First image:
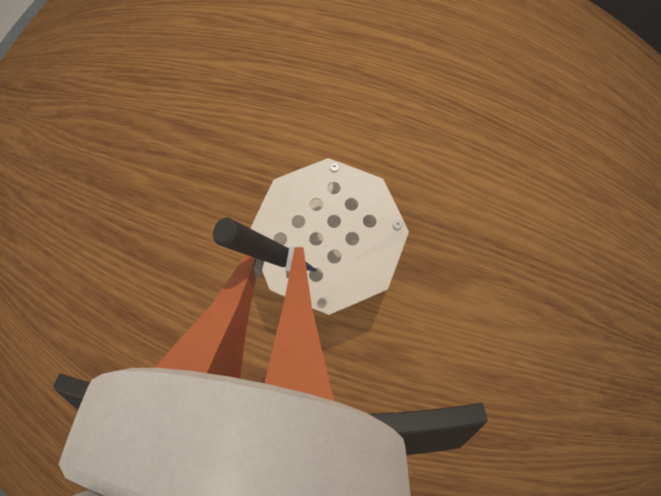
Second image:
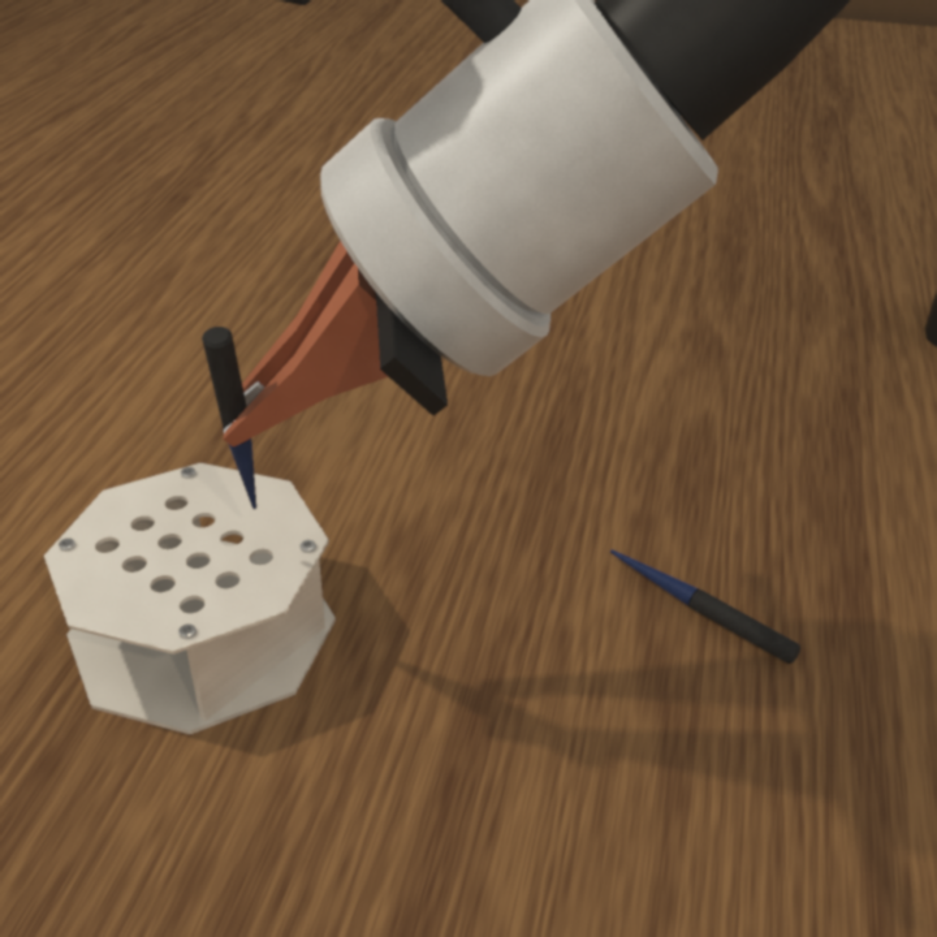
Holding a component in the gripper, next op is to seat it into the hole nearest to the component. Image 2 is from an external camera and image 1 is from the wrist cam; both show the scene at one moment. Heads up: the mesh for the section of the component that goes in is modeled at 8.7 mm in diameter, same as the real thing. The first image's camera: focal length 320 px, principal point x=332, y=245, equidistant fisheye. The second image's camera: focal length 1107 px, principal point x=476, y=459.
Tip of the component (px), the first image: x=315, y=270
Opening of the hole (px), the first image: x=316, y=274
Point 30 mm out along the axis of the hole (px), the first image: x=313, y=269
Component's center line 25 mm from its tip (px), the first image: x=299, y=263
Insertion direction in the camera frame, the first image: [0.00, 0.20, 0.98]
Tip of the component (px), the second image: x=254, y=507
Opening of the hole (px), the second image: x=261, y=556
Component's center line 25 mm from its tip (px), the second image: x=245, y=466
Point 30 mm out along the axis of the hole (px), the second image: x=253, y=496
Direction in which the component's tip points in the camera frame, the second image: [-0.03, 0.61, 0.79]
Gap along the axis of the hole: 24 mm
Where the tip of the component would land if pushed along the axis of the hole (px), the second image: x=260, y=555
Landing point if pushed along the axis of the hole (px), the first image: x=317, y=274

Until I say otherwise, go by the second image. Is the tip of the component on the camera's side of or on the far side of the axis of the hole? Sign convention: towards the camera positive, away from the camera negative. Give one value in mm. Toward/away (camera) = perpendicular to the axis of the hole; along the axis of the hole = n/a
-1

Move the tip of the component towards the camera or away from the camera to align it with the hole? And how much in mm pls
1 mm towards

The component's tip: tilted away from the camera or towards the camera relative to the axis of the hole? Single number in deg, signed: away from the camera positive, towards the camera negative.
15

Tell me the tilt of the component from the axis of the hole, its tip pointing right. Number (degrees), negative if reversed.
3
